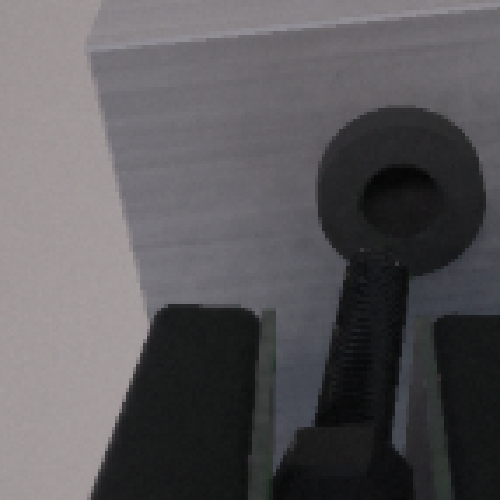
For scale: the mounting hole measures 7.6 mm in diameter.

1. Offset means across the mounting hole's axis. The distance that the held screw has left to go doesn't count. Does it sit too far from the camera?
Yes.
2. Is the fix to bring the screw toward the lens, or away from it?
Toward the lens, 2 mm.
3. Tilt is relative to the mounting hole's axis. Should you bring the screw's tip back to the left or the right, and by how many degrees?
The left, 6°
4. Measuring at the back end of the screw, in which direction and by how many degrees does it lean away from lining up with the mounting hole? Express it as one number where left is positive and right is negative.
+6°
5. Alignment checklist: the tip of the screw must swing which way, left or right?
left
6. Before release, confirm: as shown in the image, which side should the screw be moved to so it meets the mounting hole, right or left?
Right
